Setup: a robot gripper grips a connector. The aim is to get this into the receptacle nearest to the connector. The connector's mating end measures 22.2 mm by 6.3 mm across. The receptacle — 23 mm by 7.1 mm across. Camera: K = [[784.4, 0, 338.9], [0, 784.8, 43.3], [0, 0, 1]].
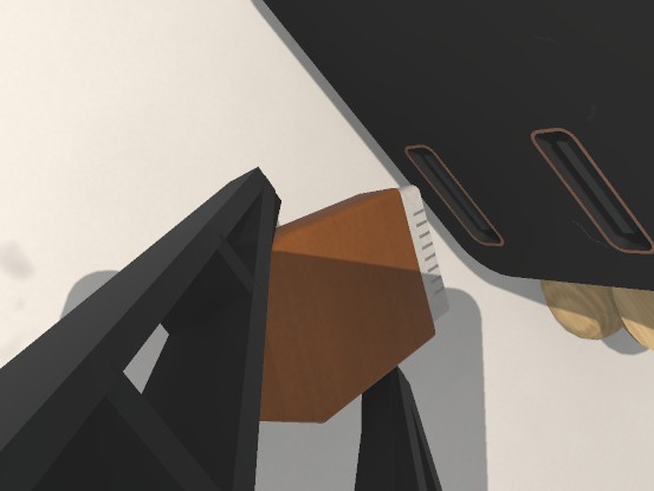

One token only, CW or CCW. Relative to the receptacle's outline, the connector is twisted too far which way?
CW

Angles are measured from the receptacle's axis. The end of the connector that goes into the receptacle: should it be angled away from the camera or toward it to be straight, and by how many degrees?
Toward the camera, 35.0°

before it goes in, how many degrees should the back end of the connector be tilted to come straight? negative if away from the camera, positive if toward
-35.0°

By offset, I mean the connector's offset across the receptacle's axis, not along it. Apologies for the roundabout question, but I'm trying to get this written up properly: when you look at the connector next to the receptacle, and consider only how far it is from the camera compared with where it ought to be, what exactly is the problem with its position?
It's too far from the camera

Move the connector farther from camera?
No

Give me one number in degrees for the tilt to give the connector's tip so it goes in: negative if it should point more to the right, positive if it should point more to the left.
+12.4°

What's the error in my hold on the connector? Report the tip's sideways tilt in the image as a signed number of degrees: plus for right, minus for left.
12.4°
